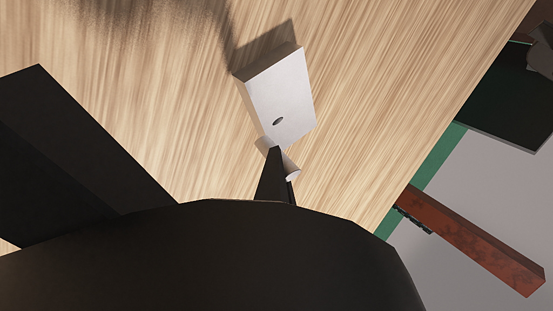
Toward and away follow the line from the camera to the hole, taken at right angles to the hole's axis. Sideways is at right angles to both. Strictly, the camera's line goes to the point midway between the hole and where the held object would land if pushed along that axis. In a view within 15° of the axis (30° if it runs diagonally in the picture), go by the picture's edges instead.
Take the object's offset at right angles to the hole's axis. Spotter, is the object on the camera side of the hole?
Yes
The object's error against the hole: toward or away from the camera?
Toward
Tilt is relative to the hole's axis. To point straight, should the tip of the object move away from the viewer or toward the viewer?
toward
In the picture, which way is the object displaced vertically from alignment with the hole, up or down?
Down
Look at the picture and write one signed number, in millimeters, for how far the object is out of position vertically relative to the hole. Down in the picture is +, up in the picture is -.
+13.4 mm
